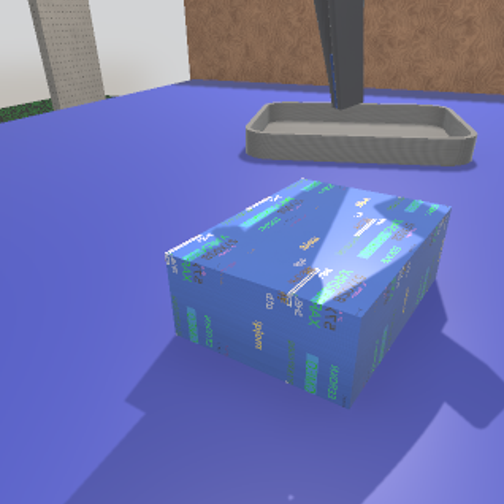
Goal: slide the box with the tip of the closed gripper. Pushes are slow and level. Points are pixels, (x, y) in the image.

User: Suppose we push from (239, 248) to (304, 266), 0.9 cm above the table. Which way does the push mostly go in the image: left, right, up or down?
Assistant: right

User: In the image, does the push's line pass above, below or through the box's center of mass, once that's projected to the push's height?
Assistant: Above it

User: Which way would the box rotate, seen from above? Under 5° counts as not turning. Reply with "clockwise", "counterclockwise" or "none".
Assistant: clockwise
